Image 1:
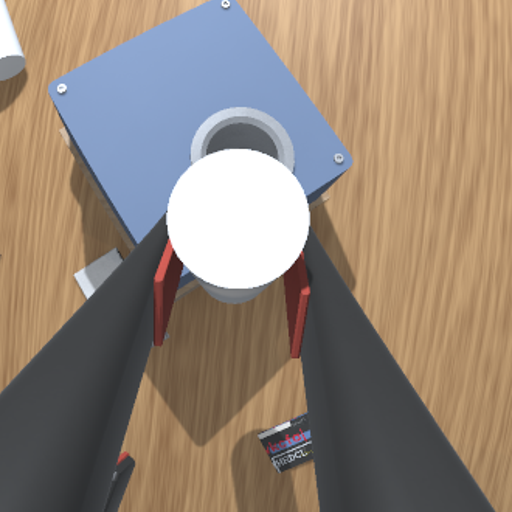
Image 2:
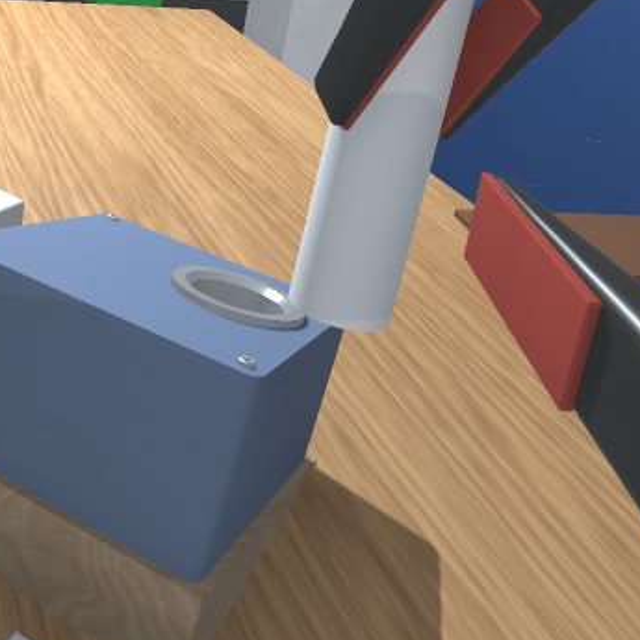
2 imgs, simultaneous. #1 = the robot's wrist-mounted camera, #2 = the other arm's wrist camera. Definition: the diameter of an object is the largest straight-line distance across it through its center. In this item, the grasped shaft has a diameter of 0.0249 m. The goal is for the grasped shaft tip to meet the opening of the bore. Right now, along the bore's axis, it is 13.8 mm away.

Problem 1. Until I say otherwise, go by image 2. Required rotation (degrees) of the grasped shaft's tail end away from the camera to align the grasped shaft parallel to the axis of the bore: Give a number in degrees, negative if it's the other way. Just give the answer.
5
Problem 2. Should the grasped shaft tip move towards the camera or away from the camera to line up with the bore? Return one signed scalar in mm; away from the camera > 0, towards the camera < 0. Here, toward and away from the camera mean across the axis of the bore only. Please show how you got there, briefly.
Image 2: tip at [338, 308], bore at [239, 291]
Image 1: tip at [233, 266], bore at [243, 155]
Let g be the gap along the axis, d the offset away from image 2's camera, and s the offset to the right in image 2
s ≈ 26.2 mm
In image 2 it looks 3.3 mm out along the axis: 0.96 g + 0.26 d - 0.01 s = 3.3
In image 1 it looks -36.1 mm out along the axis: 0.35 g + 0.87 d - 0.35 s = -36.1
Solving: g = 13.6 mm, d = -36.4 mm
Answer: 36.4
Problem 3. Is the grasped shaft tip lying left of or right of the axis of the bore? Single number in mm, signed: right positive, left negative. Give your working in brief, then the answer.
Tip at [338, 308], bore at [239, 291]
Gap along the axis ≈ 13.8 mm
Pushed straight in, it lands at [322, 361]
Its miss has a component of 99.3 px right
Scale that way ≈ 3.79 px/mm
Offset = 99.3 / 3.79 = 26.2 mm
Answer: 26.2
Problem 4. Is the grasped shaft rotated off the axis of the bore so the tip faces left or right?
Right
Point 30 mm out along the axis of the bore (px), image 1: [254, 125]
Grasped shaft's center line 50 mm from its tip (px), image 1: [235, 247]
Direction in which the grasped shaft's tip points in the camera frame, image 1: [-0.05, 0.24, 0.97]
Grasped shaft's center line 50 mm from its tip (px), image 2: [388, 109]
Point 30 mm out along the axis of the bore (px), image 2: [267, 193]
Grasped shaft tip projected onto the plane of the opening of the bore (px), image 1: [229, 271]
